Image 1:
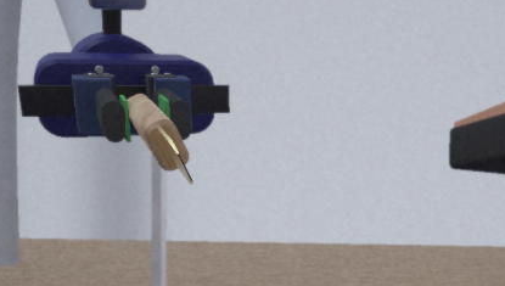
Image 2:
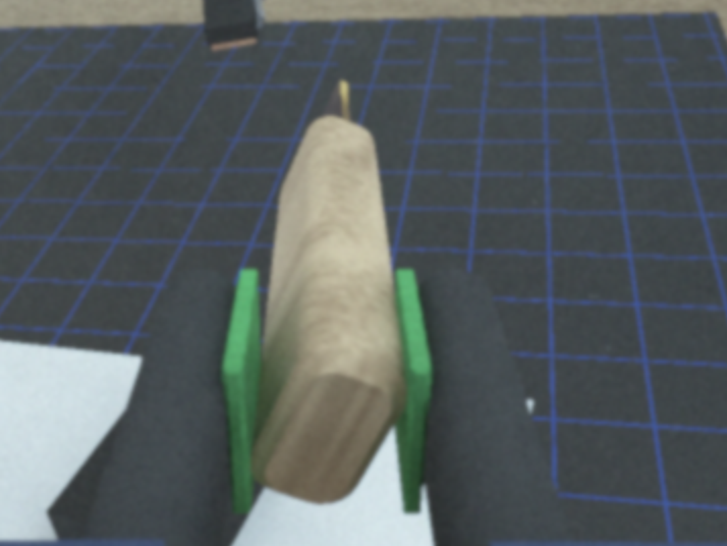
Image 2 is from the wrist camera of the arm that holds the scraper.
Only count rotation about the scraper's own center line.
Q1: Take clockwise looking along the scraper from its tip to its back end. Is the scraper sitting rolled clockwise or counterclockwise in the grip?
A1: counterclockwise
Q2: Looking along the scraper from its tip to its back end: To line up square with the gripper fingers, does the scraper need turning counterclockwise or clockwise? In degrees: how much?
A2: clockwise, 23.7°
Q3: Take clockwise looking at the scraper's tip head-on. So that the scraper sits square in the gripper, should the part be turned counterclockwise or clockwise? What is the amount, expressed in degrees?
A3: clockwise, 23.7°
